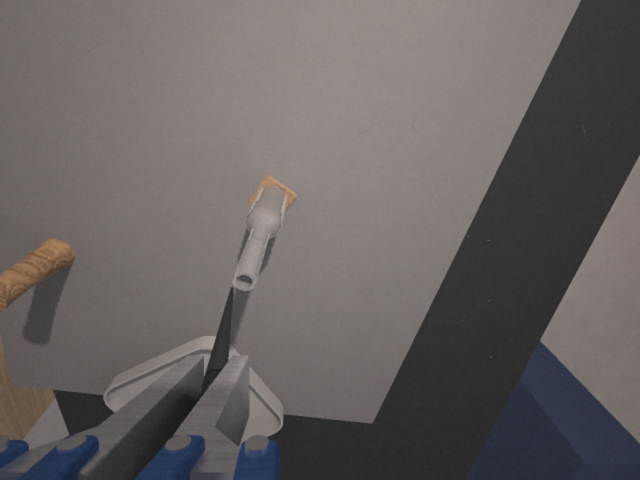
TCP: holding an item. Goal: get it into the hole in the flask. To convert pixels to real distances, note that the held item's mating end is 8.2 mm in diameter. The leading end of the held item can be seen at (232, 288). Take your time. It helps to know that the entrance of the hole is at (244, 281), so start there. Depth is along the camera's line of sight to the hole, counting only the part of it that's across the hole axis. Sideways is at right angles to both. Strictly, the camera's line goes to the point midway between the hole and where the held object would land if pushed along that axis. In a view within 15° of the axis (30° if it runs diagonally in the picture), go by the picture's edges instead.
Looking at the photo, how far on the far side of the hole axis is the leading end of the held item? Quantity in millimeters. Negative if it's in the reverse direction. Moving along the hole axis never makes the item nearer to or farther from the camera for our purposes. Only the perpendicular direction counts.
-1.8
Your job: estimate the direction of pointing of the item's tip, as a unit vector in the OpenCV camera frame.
[-0.12, -0.51, 0.85]
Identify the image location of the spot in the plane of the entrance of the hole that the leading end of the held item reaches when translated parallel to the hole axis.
(236, 276)
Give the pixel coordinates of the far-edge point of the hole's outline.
(241, 287)
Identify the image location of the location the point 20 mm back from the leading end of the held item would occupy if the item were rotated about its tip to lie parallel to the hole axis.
(221, 316)
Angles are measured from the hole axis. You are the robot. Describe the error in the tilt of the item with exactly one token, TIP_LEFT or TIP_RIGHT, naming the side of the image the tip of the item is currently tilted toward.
TIP_LEFT
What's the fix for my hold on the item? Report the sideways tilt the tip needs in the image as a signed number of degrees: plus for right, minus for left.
7°
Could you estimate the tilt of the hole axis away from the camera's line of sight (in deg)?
40
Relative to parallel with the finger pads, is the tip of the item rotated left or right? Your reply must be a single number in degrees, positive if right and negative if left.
-7
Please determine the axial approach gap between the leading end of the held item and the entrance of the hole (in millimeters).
9.8
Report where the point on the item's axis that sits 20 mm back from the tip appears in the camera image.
(227, 316)
